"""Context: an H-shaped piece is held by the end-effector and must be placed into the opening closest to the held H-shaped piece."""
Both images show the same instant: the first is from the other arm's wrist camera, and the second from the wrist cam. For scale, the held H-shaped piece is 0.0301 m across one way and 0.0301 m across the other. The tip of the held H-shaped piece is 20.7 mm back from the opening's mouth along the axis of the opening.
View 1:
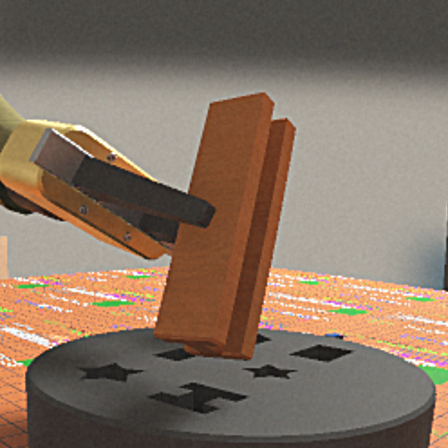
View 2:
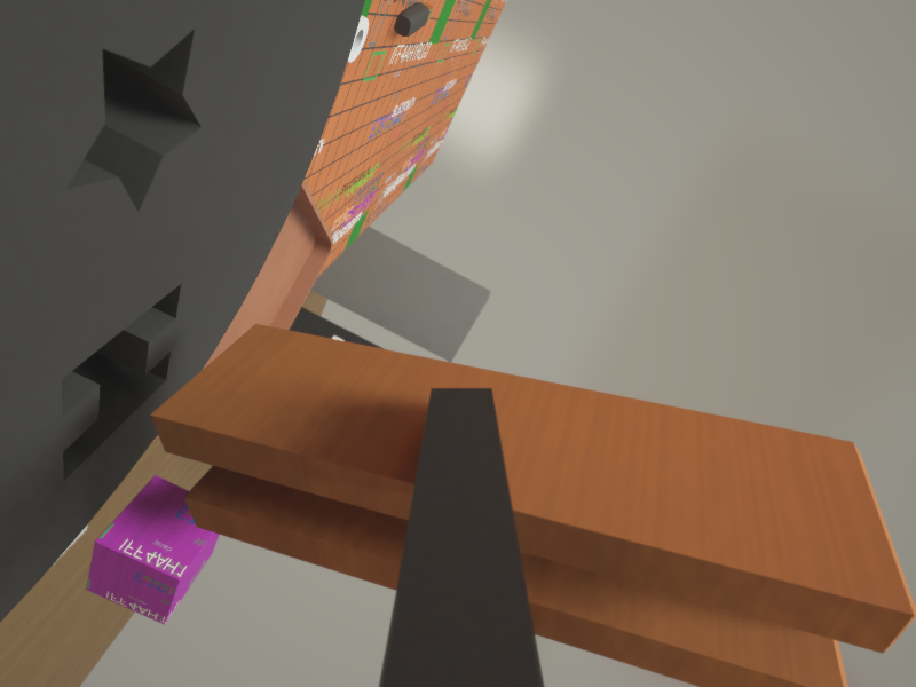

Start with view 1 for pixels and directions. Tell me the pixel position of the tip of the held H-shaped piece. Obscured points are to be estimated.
[202, 349]

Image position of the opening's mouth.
[198, 397]

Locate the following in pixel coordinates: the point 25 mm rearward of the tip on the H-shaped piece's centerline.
[215, 292]

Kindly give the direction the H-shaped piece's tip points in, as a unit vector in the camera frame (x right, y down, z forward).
[-0.23, 0.95, -0.19]

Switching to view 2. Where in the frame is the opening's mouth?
[124, 379]

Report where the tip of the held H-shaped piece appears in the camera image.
[222, 421]

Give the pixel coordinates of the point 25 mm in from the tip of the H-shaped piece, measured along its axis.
[329, 448]

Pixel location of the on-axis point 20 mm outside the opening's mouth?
[215, 423]

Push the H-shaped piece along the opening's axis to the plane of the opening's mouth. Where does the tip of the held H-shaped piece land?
[128, 375]

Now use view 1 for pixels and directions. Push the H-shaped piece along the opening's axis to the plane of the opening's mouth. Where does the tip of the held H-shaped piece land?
[200, 397]

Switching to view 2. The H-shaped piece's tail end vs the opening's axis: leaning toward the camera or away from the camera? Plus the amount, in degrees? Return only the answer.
Toward, 24 degrees

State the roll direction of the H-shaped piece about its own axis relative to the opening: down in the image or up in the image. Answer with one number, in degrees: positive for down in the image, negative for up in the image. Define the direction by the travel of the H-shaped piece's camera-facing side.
0

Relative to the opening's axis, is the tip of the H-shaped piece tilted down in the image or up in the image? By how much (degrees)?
Down, 9 degrees

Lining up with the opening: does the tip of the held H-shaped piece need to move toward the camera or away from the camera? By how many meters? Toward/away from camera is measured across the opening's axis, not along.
Toward, 0.001 m
